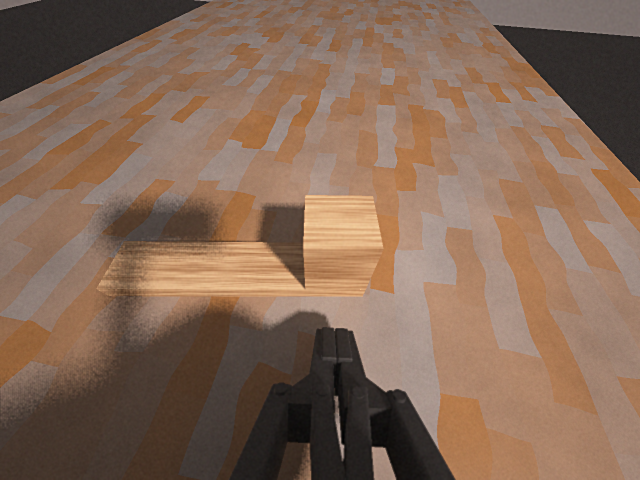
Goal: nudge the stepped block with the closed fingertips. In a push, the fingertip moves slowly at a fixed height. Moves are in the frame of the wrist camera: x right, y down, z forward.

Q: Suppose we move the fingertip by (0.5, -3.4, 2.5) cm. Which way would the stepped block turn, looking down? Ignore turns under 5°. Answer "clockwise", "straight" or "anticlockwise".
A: anticlockwise

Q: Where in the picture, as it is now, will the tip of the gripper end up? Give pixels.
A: (338, 274)

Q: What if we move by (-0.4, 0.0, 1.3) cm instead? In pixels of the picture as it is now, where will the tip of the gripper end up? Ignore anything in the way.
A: (325, 334)
